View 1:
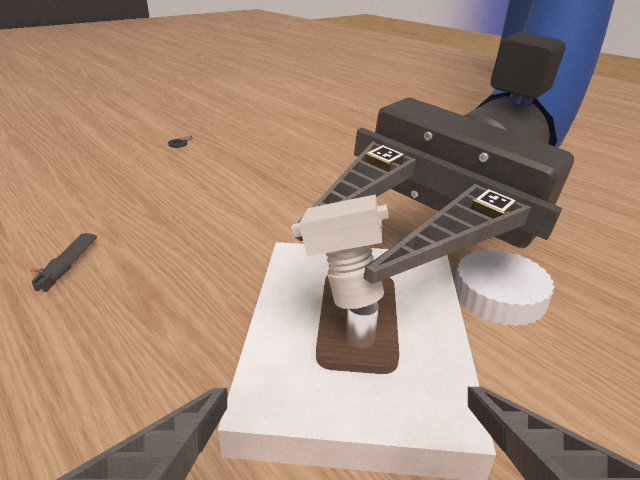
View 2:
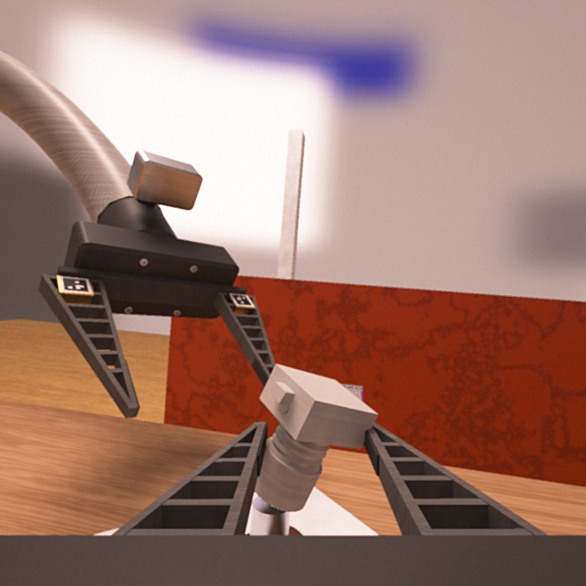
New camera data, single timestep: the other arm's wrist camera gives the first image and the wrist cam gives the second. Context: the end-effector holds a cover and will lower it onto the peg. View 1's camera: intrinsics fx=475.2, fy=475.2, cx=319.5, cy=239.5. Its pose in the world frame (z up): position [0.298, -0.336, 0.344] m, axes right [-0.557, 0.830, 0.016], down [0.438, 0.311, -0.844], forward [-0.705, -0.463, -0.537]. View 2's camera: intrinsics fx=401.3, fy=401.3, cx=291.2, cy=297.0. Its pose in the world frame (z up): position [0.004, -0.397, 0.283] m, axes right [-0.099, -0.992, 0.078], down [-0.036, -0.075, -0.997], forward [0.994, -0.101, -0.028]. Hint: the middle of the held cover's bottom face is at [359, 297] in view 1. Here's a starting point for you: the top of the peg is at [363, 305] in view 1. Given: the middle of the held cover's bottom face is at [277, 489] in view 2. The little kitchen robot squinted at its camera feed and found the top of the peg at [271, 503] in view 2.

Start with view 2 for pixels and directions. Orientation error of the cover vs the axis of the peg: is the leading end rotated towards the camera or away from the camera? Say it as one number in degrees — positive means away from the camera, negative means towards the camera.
3
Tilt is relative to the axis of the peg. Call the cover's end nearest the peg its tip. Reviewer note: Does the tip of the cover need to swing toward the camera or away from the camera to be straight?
The tip needs to swing 3° toward the camera.
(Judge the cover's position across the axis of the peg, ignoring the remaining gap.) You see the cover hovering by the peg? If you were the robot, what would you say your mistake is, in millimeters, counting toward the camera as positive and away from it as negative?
-1 mm
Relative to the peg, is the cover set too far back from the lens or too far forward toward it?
Too far back from the lens, 1 mm.
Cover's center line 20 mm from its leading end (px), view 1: [349, 256]
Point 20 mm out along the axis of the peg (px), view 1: [366, 269]
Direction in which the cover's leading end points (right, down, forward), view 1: [0.23, 0.93, 0.28]
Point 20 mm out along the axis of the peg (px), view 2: [275, 449]
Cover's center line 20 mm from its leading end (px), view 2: [300, 442]
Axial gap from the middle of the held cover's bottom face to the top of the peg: 5 mm
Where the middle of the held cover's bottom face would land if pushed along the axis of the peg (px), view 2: [276, 502]
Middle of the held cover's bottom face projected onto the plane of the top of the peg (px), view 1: [358, 305]
